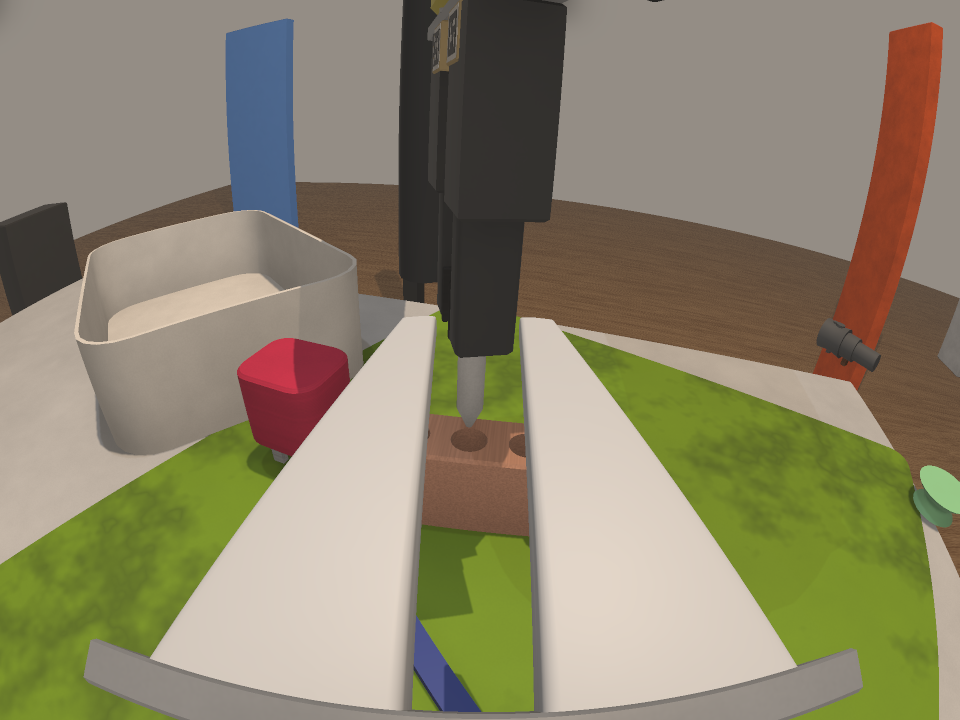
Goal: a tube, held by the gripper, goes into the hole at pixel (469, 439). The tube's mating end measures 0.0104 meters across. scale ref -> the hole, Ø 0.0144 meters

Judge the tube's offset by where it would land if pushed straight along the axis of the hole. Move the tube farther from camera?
No
